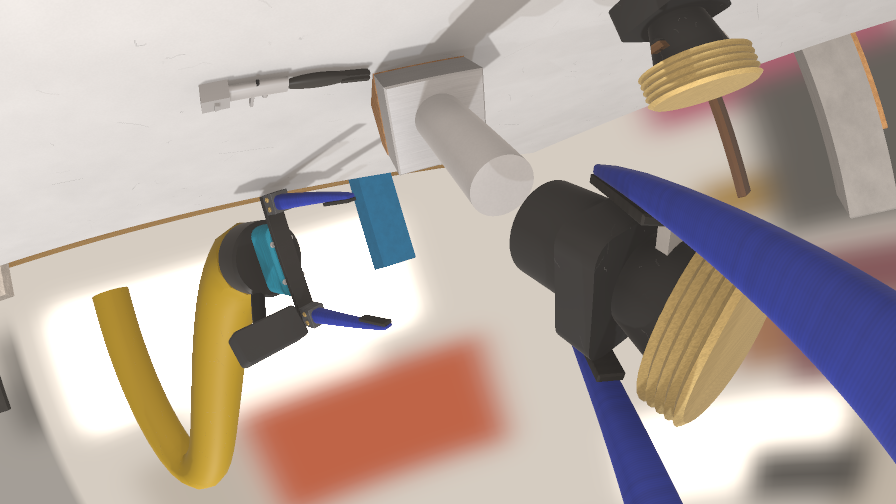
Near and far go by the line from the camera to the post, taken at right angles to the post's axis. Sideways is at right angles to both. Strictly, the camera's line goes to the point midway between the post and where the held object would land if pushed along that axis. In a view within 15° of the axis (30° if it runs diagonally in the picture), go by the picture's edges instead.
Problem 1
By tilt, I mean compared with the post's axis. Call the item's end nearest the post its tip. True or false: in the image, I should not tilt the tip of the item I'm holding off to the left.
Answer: True
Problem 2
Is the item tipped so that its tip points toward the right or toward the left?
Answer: Its tip points toward the left.
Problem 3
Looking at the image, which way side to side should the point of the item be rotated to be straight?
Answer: Right
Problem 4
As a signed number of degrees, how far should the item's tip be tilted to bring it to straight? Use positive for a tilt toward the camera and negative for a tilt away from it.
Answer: +2°
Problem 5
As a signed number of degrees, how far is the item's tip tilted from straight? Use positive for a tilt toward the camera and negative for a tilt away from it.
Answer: -2°
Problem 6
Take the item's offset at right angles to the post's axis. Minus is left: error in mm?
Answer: 2.0 mm
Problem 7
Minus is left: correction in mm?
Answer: -2.0 mm
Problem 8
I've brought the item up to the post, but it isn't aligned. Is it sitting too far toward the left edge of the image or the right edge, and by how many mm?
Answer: The right edge, 2.0 mm
